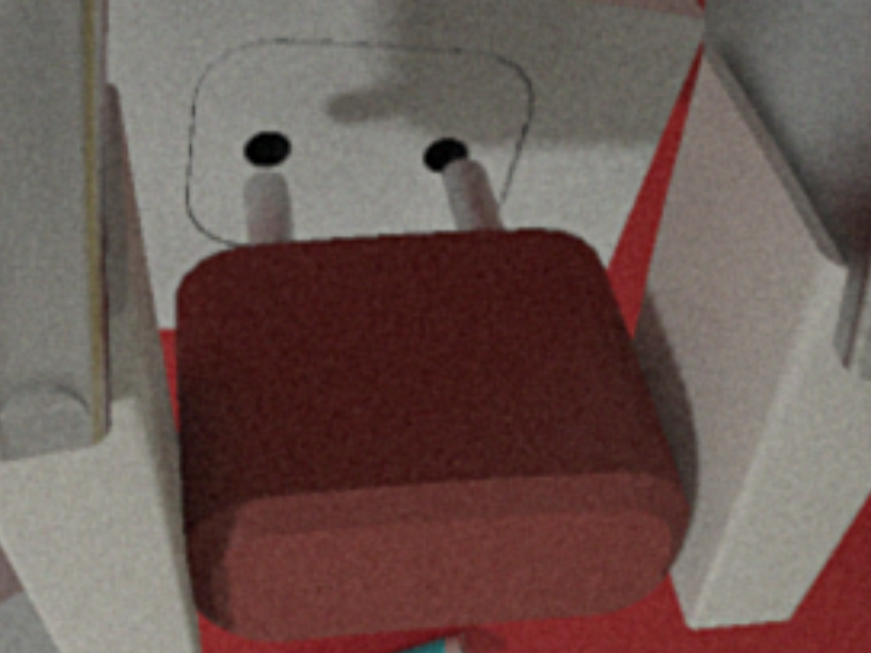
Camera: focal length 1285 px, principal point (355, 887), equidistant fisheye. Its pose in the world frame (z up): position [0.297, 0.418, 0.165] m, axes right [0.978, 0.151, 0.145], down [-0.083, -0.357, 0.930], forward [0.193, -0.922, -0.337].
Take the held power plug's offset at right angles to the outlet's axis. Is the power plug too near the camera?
Yes
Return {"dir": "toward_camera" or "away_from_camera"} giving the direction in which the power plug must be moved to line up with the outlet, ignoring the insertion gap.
{"dir": "away_from_camera"}
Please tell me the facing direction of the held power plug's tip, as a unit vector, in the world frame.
[0.04, -0.05, -1.00]
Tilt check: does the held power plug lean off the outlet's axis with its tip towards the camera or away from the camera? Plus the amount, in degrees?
4° away
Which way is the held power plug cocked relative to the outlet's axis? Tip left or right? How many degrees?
1° right
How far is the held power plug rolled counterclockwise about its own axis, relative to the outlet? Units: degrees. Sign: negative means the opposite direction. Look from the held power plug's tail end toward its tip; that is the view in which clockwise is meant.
9
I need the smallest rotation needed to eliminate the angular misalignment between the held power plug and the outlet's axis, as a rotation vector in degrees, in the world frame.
[3, 3, 0]
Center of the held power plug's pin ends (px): (365, 178)
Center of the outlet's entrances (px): (357, 151)
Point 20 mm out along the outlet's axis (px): (388, 273)
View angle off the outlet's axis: 38°
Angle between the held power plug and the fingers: 88°
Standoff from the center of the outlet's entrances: 11.9 mm
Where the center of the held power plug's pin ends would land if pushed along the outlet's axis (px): (347, 110)
